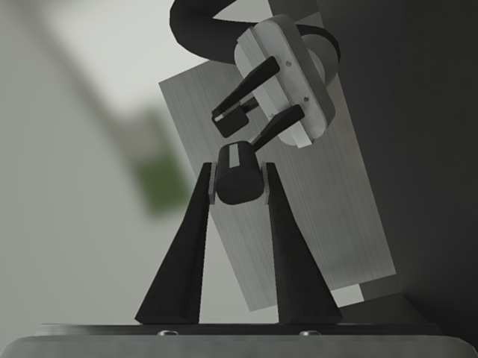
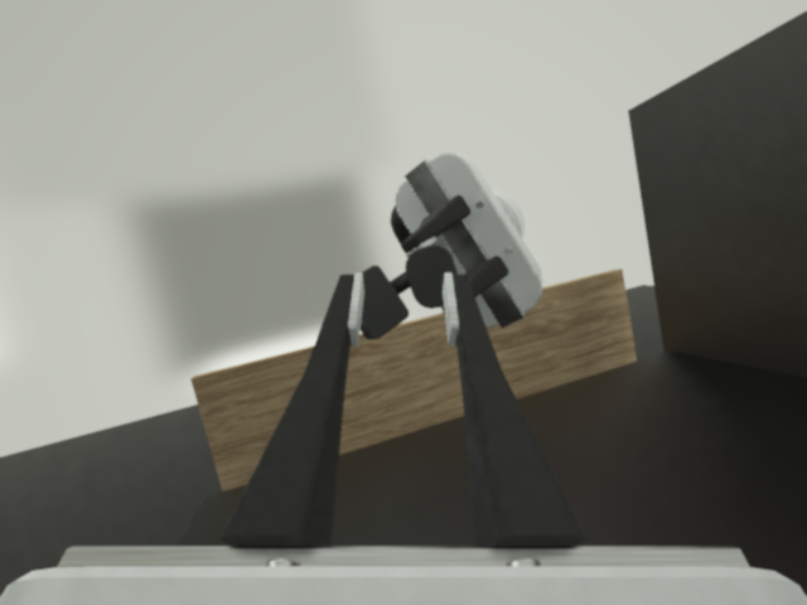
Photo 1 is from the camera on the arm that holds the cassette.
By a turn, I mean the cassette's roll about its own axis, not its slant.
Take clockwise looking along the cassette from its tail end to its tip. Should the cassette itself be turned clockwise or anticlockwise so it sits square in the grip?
clockwise
